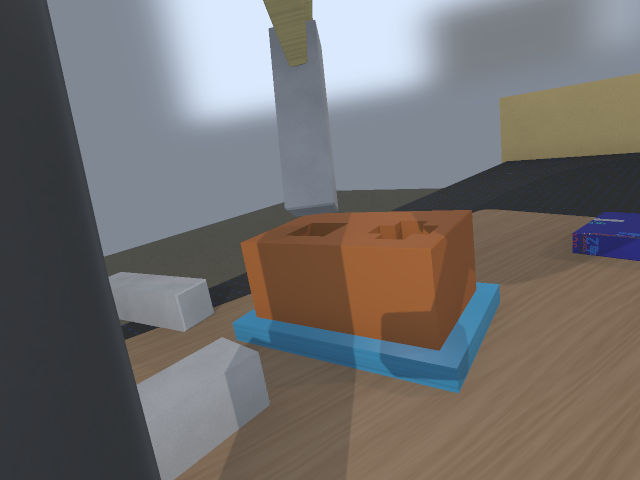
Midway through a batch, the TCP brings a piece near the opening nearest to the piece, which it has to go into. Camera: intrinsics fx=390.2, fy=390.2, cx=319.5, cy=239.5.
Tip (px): (313, 211)
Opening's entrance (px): (317, 229)
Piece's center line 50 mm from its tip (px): (306, 139)
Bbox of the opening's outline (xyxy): [284, 222, 349, 236]
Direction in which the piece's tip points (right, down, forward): [0.10, 0.99, -0.09]
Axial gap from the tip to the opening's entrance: 13 mm
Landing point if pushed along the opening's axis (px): (316, 229)
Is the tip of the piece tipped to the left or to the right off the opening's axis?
Left
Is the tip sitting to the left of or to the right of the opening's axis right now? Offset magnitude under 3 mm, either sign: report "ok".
ok
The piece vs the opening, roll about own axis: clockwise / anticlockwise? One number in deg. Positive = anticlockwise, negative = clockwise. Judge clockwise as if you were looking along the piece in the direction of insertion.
29
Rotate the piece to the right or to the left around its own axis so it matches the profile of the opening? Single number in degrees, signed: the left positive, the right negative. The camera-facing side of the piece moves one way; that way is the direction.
29
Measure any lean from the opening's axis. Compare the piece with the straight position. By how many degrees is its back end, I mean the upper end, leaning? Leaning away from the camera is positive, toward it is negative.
+20°
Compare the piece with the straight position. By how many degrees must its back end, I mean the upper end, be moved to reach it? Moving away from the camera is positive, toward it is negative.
-20°
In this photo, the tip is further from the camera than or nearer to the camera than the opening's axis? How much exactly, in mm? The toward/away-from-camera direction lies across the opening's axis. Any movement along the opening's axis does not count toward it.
Can't tell exactly from this view: probably between 8 mm nearer and 5 mm further. I'd look again from closer, or from another side.
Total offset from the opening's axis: 1 mm
